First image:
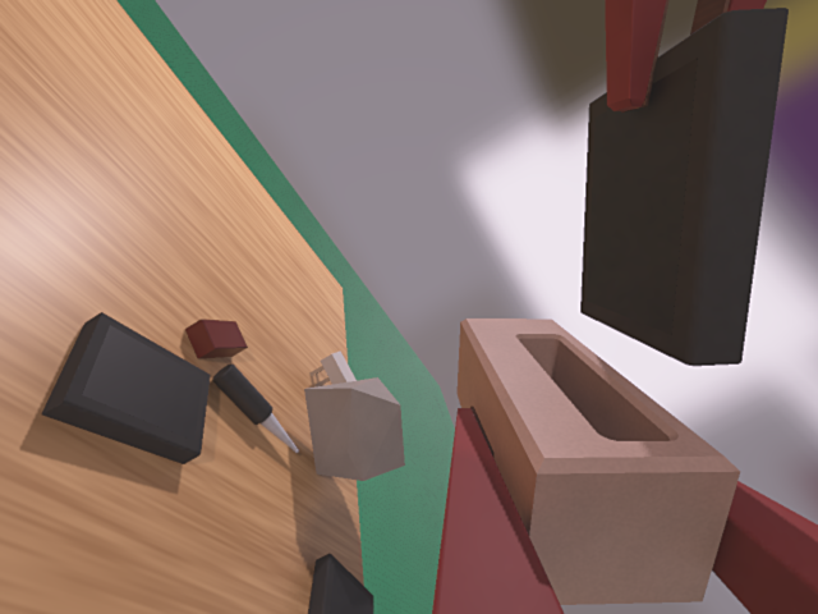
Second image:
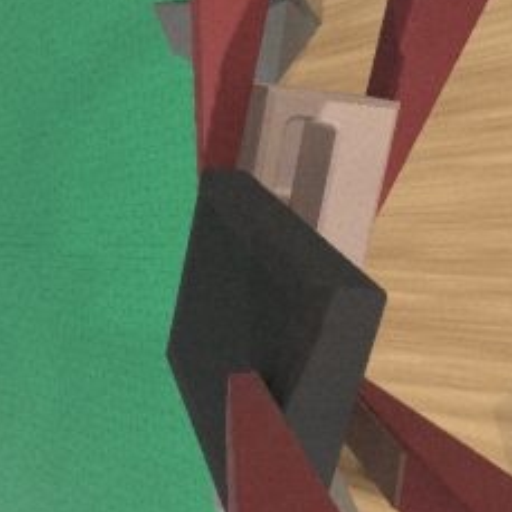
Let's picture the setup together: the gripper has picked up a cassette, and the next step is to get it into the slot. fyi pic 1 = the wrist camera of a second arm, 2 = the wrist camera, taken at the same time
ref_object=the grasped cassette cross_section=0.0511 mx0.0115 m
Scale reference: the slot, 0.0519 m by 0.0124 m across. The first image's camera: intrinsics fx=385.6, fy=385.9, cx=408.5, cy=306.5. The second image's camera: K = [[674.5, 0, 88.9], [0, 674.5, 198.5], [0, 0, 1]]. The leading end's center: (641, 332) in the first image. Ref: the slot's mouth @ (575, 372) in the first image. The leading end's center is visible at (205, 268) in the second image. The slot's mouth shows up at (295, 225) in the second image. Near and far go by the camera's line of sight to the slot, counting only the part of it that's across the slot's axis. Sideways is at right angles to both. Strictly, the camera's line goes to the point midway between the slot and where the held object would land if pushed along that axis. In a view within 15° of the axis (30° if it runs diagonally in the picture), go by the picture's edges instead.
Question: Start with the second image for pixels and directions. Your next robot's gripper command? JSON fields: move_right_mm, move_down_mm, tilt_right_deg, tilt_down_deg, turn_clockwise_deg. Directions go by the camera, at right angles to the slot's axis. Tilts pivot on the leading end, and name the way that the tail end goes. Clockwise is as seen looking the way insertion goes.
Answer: {"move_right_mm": 23.4, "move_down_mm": -9.0, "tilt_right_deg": -3, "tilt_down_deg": -5, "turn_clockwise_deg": -1}
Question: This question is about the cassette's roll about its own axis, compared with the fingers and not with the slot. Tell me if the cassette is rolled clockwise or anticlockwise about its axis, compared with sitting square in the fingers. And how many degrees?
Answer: 6° clockwise
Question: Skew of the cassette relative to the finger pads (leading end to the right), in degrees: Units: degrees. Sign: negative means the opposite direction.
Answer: -4
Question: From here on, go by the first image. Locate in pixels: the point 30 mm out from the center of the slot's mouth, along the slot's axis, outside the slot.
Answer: (593, 246)
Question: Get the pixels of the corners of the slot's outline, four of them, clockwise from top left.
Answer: (517, 334), (557, 334), (676, 437), (606, 437)
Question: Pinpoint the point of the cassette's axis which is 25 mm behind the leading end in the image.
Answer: (649, 236)
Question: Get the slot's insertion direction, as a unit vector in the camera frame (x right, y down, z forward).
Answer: [-0.01, 0.96, 0.28]
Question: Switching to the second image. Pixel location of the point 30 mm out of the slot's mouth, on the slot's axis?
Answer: (344, 264)
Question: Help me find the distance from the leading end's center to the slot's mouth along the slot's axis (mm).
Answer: 6.0
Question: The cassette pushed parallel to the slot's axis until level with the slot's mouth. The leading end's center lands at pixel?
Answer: (200, 260)
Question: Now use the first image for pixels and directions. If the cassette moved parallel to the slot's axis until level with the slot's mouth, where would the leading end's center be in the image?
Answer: (637, 353)
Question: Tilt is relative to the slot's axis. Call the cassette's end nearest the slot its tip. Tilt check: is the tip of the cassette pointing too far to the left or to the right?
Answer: right
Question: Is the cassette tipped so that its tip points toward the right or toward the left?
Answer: Its tip points toward the right.
